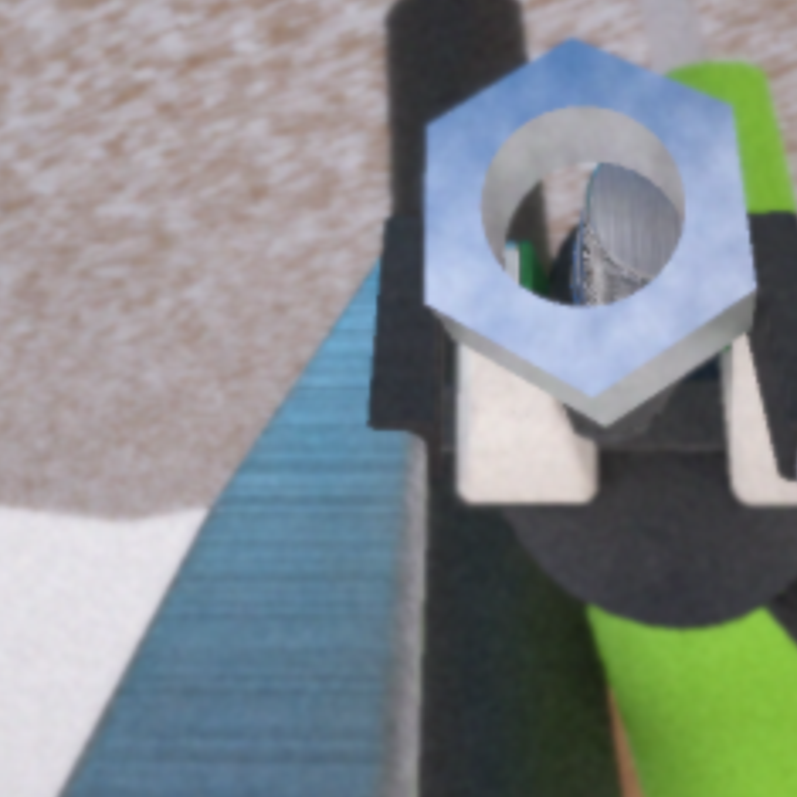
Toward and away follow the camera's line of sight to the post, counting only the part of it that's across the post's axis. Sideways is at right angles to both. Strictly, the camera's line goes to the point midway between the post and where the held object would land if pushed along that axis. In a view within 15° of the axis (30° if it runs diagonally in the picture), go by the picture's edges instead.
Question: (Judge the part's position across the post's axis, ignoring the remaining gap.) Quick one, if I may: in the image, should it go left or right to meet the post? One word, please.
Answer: right
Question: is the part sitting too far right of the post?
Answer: no
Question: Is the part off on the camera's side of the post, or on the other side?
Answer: the camera's side
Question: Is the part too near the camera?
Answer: Yes
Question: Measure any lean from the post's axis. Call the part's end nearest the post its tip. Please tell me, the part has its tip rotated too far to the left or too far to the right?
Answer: Too far to the right.
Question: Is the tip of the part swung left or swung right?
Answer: It's swung right.
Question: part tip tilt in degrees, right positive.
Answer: 8
